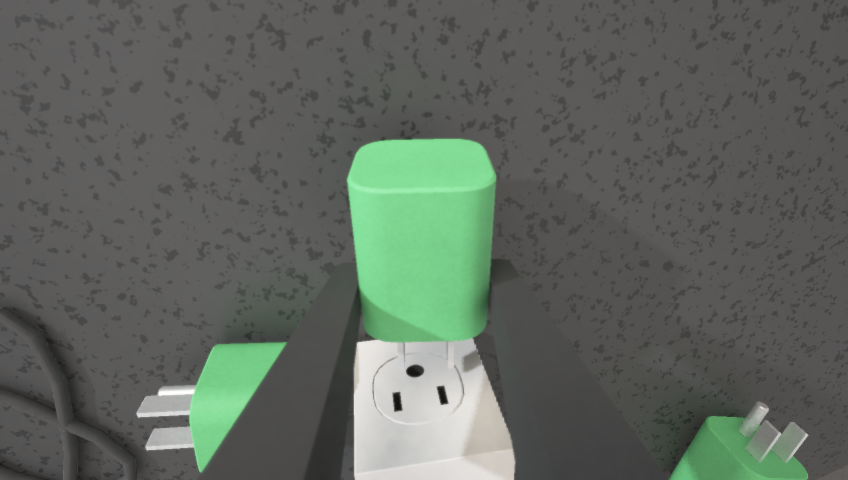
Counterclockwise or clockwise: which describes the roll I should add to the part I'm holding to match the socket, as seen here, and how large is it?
Counterclockwise, 8°.
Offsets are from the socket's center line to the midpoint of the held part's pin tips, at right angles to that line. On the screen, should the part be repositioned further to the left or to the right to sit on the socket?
It should be repositioned further to the left.
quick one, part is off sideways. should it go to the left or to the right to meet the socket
to the left
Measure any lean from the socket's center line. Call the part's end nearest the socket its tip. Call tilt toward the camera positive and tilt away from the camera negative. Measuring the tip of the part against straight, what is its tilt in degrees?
-4°
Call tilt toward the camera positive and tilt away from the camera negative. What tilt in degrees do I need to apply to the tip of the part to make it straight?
+4°
